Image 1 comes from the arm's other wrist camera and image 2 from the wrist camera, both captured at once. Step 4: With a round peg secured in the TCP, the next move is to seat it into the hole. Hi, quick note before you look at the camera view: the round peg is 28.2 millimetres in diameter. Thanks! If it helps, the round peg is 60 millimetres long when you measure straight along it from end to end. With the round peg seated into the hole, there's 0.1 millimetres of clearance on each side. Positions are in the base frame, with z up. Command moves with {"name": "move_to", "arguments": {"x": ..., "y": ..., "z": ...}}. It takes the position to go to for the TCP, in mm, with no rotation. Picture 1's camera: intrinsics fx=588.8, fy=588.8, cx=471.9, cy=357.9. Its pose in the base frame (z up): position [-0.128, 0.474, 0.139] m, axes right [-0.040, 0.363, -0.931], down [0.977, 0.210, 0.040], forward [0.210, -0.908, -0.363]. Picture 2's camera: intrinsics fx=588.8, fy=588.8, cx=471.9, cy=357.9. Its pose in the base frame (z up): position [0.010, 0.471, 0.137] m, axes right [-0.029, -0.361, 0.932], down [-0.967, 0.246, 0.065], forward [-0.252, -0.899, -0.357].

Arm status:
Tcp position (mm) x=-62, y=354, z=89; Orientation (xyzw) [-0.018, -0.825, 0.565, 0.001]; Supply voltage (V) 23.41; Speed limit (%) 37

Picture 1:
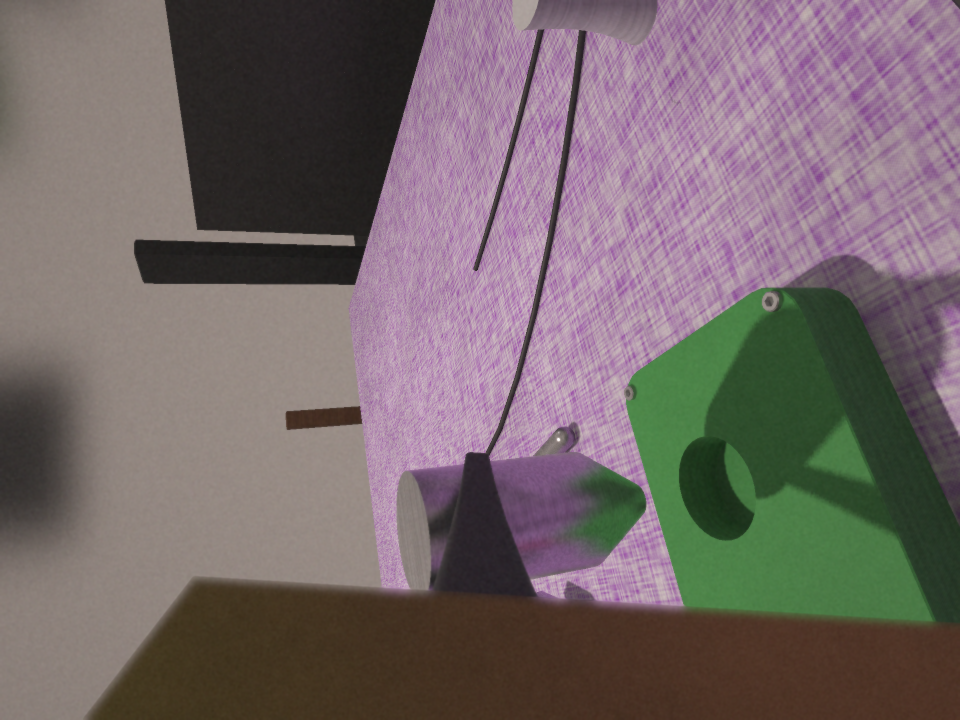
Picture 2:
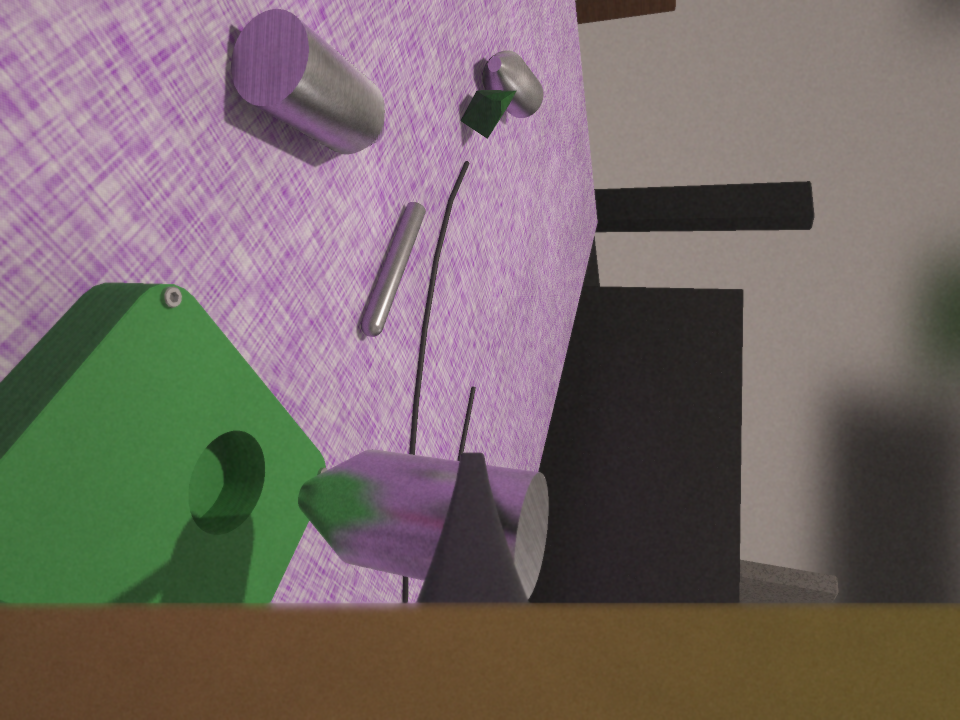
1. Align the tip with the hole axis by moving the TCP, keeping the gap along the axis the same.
{"name": "move_to", "arguments": {"x": -62, "y": 354, "z": 89}}
